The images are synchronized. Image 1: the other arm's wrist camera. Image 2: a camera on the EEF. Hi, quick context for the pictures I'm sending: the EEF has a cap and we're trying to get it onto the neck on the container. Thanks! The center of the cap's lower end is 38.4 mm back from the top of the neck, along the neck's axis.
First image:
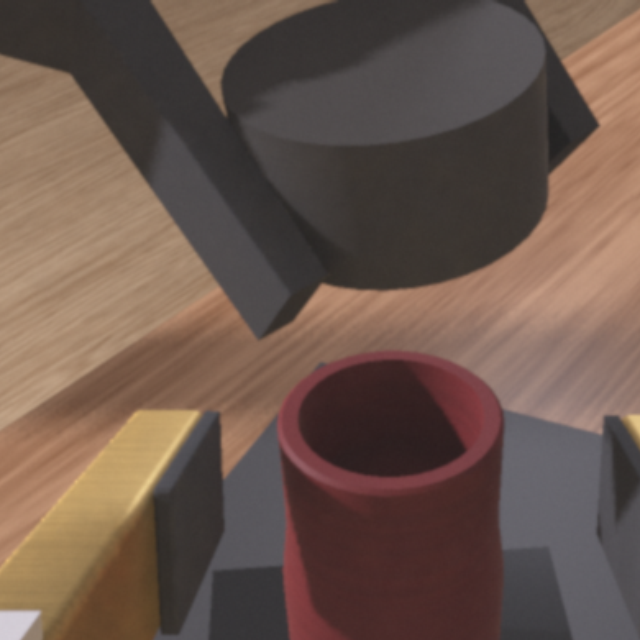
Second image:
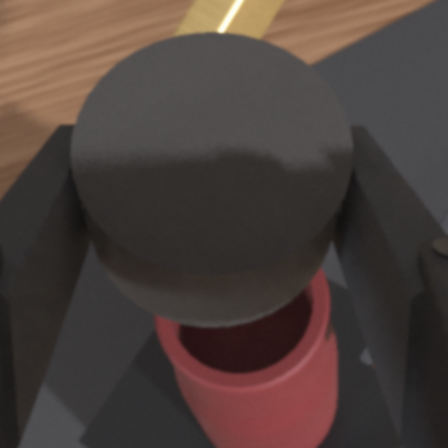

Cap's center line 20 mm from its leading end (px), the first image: (382, 65)
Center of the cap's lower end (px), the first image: (400, 201)
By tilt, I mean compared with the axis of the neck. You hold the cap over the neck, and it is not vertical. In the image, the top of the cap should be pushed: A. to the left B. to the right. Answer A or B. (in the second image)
A
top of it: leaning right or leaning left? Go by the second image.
right
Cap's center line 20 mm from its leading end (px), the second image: (212, 144)
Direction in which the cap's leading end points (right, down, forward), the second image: [-0.03, 0.56, 0.83]
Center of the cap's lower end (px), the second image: (212, 207)
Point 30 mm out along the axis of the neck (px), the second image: (223, 238)
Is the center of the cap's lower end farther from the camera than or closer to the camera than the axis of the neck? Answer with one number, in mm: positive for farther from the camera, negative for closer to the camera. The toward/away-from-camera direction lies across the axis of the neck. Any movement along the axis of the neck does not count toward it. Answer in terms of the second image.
2
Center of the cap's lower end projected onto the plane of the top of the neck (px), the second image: (236, 291)
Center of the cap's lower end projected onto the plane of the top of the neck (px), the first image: (402, 418)
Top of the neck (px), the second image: (240, 300)
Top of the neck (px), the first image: (391, 414)
